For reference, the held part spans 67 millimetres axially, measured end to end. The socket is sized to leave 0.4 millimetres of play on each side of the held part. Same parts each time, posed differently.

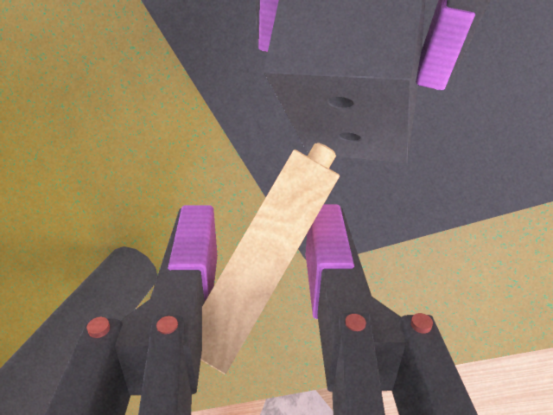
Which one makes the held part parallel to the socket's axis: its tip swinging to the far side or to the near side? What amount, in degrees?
5.7° to the far side
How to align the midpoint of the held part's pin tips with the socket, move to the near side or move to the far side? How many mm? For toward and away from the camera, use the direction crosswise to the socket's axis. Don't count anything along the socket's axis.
5 mm to the far side
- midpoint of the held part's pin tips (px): (322, 157)
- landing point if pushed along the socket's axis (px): (330, 113)
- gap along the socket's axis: 15 mm

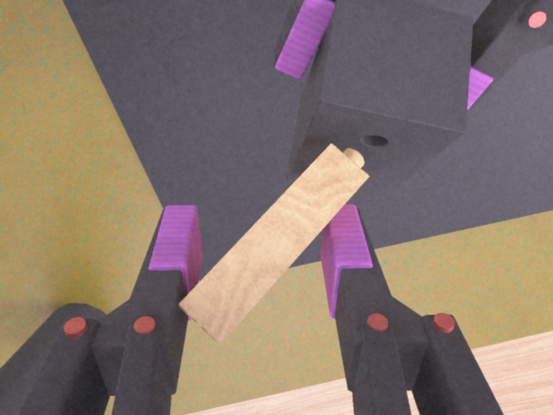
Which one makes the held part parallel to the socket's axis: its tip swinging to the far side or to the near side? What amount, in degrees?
7.9° to the near side
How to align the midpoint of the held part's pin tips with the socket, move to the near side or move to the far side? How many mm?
1 mm to the near side
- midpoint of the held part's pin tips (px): (344, 171)
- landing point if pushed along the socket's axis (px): (346, 157)
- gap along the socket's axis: 5 mm

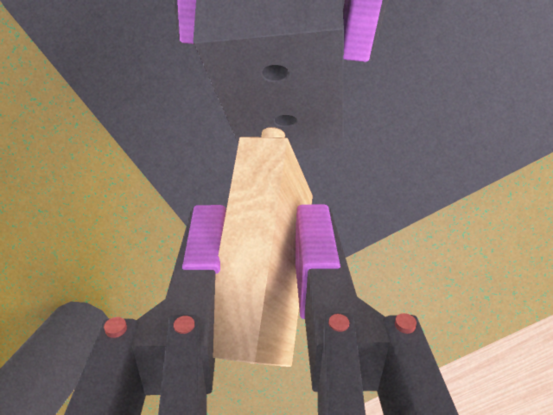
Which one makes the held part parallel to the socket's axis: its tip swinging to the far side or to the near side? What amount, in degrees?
2.1° to the far side
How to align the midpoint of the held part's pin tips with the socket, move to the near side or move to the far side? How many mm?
8 mm to the near side
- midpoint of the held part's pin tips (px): (283, 151)
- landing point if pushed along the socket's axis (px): (283, 112)
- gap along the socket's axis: 15 mm

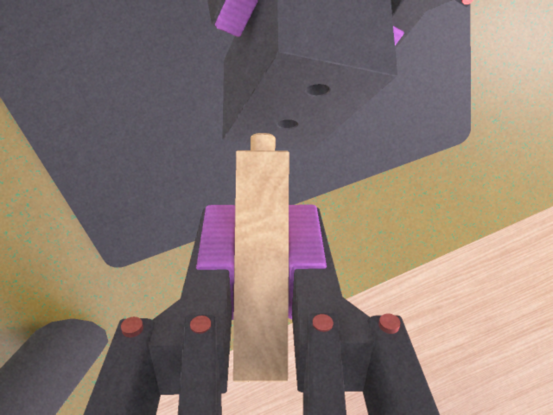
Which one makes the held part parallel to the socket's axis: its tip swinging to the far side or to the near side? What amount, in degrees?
9.9° to the far side
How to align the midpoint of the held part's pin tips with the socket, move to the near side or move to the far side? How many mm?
15 mm to the far side
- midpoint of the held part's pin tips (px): (262, 146)
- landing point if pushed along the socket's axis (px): (262, 88)
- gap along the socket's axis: 21 mm

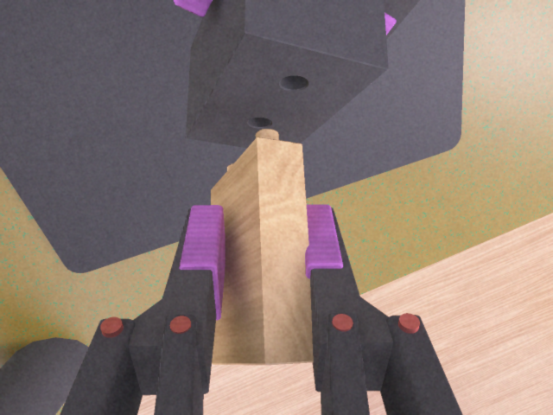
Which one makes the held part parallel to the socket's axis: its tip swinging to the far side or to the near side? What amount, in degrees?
2.2° to the near side
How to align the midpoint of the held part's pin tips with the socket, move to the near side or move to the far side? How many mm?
13 mm to the near side
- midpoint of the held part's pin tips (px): (250, 150)
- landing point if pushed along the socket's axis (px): (251, 123)
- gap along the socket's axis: 10 mm

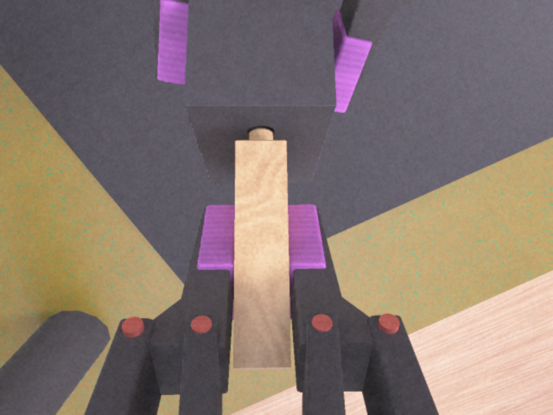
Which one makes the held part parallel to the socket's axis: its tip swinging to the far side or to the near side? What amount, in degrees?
0.0°
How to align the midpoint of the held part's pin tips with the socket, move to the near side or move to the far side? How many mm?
0 mm
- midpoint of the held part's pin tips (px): (261, 149)
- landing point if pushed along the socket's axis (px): (261, 149)
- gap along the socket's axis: 0 mm
